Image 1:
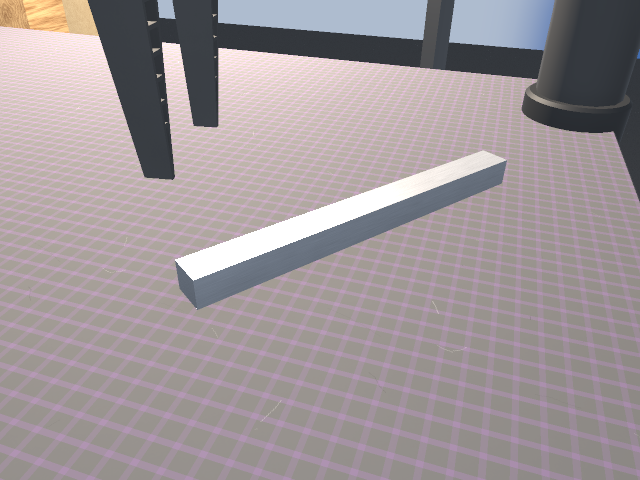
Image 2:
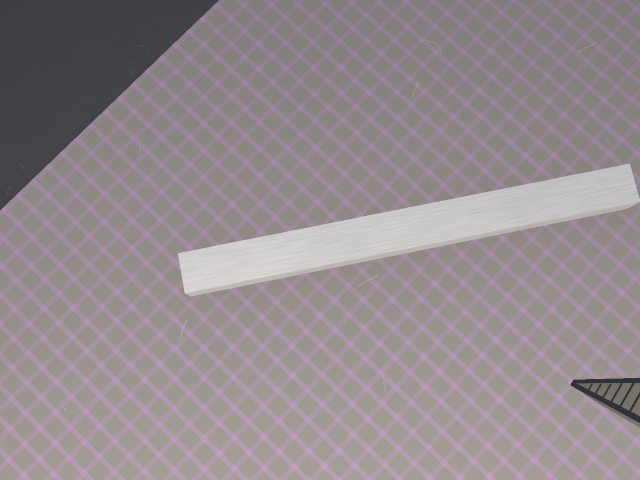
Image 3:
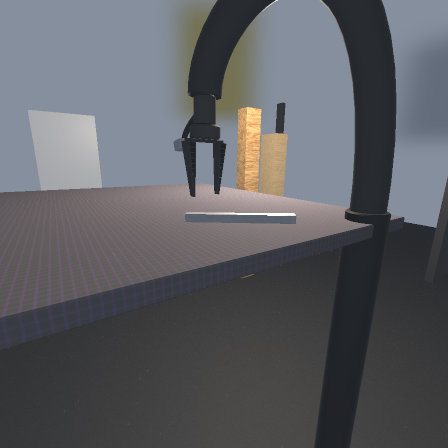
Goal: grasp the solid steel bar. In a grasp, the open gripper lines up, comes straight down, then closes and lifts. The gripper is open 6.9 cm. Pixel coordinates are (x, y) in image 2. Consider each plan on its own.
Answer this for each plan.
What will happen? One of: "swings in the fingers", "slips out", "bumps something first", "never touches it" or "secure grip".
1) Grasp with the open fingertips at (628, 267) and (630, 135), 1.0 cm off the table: swings in the fingers
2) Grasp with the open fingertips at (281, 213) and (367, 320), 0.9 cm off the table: swings in the fingers
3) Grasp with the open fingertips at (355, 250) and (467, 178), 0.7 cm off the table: bumps something first
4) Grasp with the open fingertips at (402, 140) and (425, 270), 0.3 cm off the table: secure grip
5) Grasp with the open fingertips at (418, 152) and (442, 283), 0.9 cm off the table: secure grip
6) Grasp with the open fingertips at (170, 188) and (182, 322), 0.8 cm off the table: swings in the fingers
